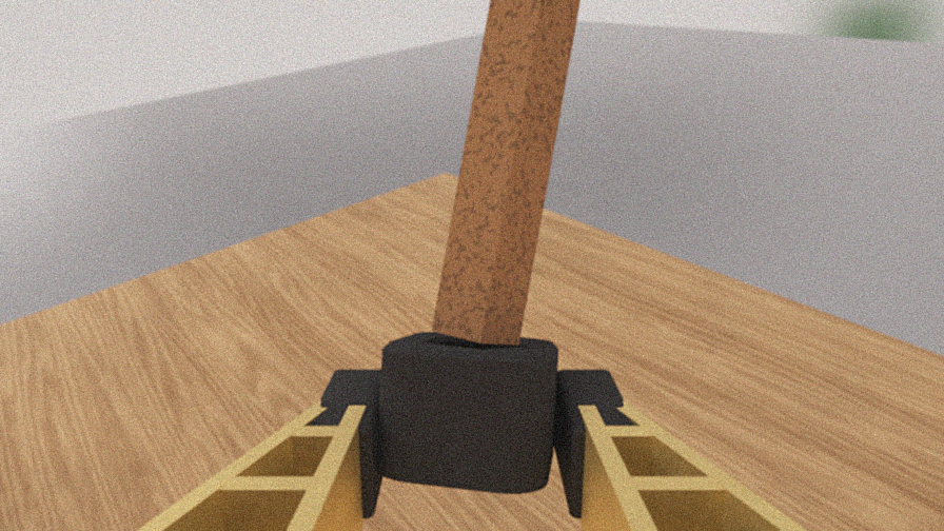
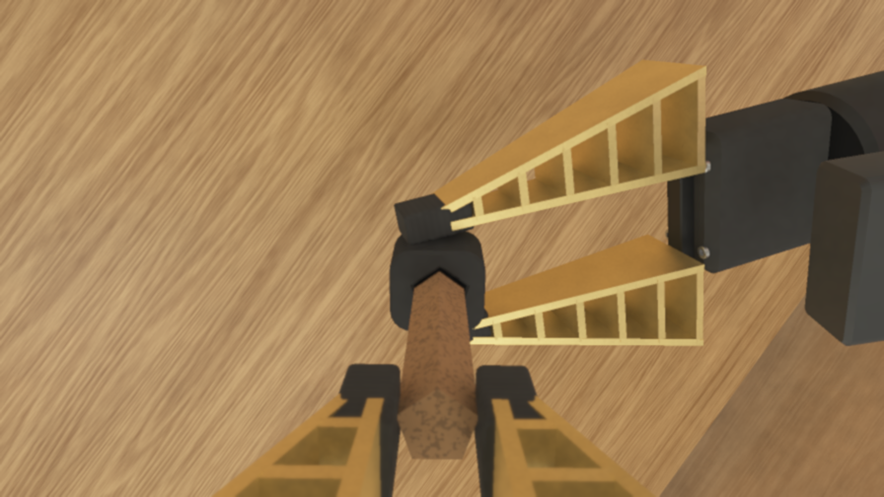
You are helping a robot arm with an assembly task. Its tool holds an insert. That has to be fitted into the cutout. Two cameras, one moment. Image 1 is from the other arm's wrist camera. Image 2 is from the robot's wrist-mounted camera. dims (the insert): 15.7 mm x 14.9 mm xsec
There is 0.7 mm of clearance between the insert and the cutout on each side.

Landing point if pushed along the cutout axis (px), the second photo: x=439, y=294
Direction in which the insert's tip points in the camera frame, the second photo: [0.00, -0.24, 0.97]
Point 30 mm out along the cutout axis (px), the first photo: x=483, y=174
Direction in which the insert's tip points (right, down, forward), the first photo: [-0.17, 0.98, 0.01]
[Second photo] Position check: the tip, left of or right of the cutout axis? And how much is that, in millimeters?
Left, 0.3 mm
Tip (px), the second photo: x=439, y=296
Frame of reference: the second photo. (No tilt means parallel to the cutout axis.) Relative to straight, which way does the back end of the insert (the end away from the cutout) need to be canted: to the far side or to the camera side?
Far side
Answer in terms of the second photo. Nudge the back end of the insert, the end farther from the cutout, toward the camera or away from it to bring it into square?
Away from it
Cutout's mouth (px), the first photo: x=474, y=342
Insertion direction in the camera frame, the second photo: [0.00, -0.36, 0.93]
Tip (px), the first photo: x=473, y=335
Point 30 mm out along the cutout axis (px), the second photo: x=439, y=340
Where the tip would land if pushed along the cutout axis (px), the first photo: x=473, y=342
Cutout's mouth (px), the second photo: x=440, y=294
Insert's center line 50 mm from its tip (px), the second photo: x=438, y=362
